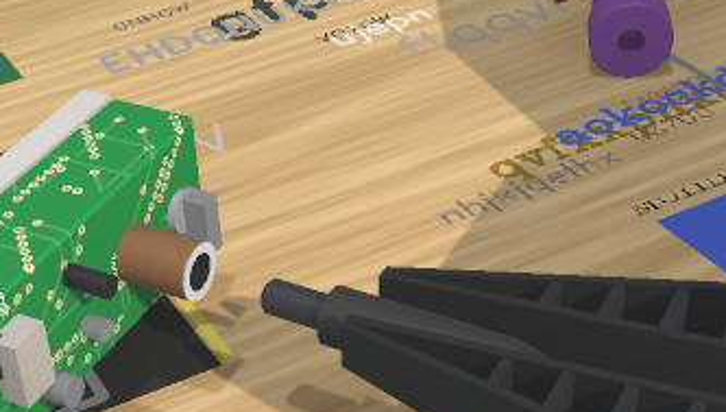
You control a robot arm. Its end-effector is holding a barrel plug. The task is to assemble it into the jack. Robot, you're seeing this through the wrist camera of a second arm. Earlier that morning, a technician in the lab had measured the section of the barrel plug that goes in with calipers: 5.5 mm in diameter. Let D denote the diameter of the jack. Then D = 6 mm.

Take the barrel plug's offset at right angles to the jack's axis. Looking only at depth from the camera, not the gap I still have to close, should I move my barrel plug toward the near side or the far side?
Toward the near side.
